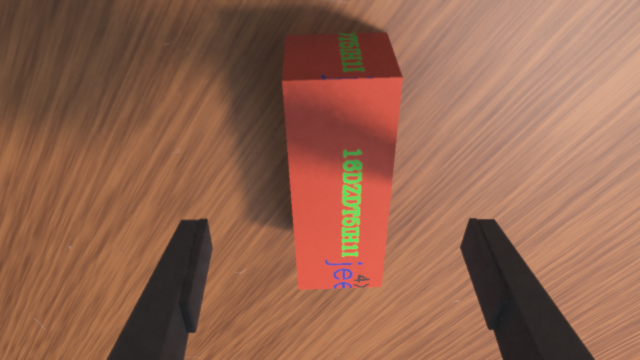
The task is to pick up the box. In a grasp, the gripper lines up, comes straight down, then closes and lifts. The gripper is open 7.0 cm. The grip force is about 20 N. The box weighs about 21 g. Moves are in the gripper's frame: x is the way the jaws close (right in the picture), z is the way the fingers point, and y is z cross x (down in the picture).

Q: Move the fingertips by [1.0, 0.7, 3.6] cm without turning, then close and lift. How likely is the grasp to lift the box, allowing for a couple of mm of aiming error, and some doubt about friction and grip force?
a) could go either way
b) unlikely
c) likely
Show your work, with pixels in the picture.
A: Open fingertips: [257, 170] and [458, 170]
Their height above the table: 1.4 cm
Way in: clear.
The fingers overlap it by 1.6 cm from their tips.
Width at the pads: 3.1 cm
Once gripped, the pads press on it head-on.
Weight: about 21 g
Center of mass: [338, 173], 0.1 cm horizontally from the middle of where it's gripped
The pads can hold that.
Answer: c
